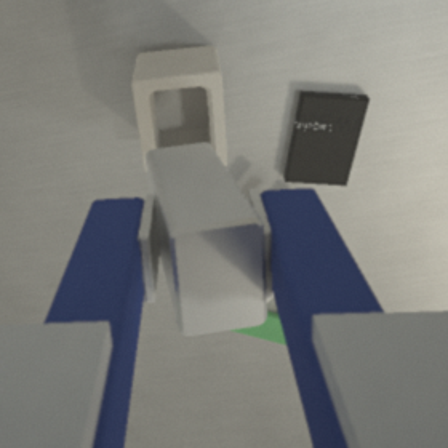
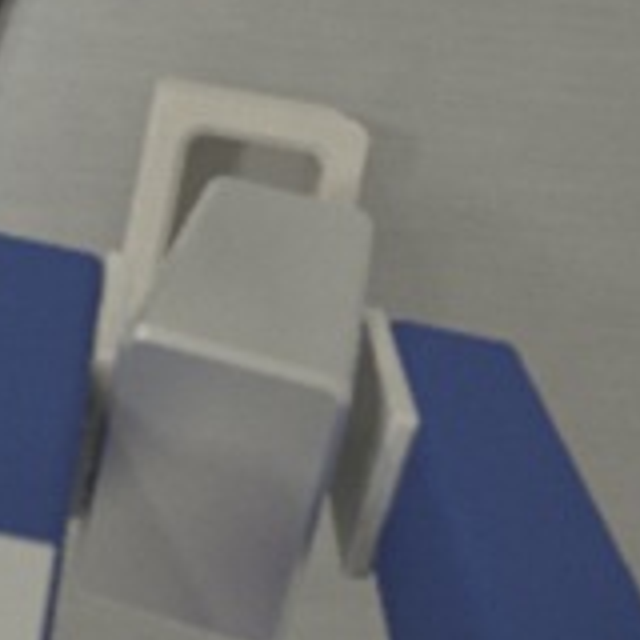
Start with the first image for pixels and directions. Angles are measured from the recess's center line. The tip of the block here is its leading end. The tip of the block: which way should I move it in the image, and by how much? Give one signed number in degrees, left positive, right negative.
-9.2°

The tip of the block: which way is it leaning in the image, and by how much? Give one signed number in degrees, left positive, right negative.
9.2°

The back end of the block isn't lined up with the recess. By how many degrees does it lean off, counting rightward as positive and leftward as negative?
+9.2°

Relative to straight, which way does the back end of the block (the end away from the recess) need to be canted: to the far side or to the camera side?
Far side

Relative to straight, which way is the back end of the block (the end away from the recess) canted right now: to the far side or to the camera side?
Camera side

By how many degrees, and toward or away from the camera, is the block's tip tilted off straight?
9.7 degrees, away from the camera.
